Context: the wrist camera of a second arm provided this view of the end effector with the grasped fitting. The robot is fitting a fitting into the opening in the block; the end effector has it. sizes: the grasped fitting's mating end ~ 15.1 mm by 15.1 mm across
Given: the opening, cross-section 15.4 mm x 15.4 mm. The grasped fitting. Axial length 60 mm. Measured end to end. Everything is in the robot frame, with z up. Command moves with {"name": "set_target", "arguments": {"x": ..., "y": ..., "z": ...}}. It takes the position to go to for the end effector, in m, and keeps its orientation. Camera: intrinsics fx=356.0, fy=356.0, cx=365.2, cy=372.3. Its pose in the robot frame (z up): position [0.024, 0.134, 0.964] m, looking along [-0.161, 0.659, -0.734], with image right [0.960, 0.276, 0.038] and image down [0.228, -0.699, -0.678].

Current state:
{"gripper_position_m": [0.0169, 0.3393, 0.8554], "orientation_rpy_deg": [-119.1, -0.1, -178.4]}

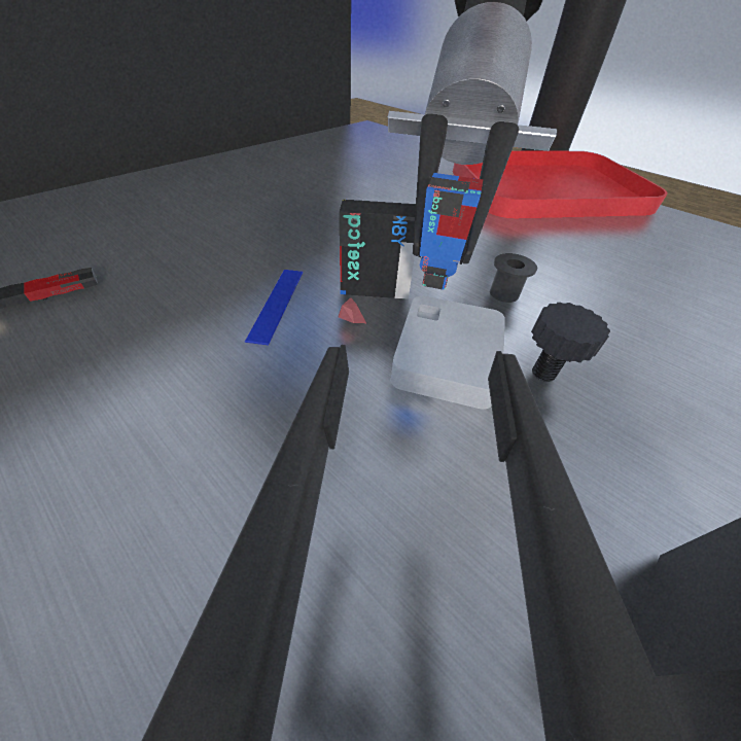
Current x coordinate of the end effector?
0.0169
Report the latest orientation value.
[-119.1, -0.1, -178.4]
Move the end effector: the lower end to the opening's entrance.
{"name": "set_target", "arguments": {"x": 0.0169, "y": 0.3392, "z": 0.8308}}
